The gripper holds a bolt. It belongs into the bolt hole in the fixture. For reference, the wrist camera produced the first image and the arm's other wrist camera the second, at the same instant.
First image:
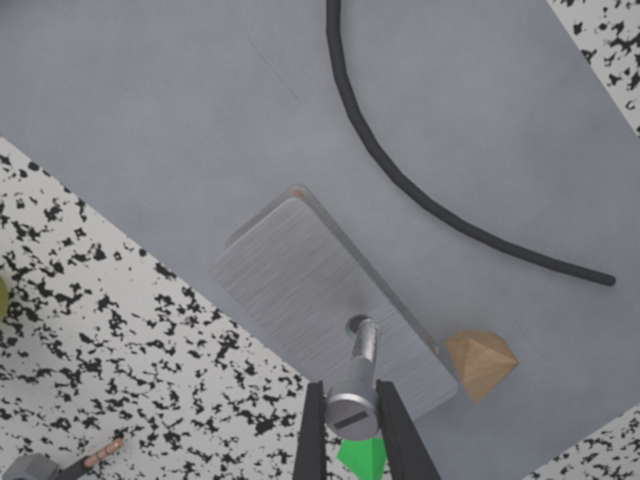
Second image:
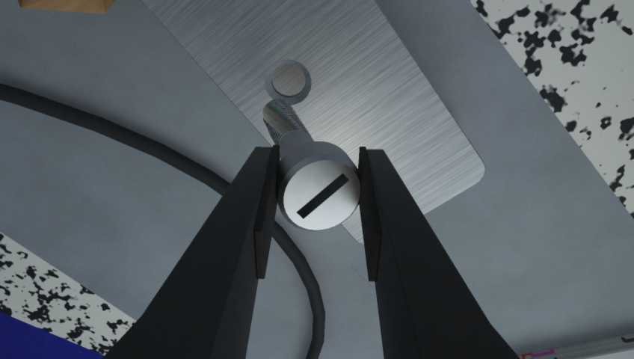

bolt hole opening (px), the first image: (360, 327)
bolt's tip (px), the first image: (370, 328)
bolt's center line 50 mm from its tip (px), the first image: (352, 413)
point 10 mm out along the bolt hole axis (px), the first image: (363, 339)
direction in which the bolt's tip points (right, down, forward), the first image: [0.24, -0.33, 0.91]
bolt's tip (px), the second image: (277, 113)
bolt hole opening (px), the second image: (288, 82)
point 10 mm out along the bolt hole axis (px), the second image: (285, 92)
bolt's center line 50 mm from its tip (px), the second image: (319, 189)
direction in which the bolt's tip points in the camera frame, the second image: [-0.25, -0.45, 0.85]
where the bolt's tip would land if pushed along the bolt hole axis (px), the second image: (280, 102)
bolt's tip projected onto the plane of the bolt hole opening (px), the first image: (366, 315)
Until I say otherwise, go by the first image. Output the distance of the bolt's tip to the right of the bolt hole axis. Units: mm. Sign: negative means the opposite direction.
4.1
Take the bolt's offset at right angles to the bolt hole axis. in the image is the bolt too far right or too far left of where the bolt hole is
too far right
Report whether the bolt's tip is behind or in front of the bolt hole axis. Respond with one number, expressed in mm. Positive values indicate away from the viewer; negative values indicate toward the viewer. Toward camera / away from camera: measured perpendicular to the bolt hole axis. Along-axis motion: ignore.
-5.8
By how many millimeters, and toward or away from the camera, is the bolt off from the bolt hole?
5.8 mm toward the camera.
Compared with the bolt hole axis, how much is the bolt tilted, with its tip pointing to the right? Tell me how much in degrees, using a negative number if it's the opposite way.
15
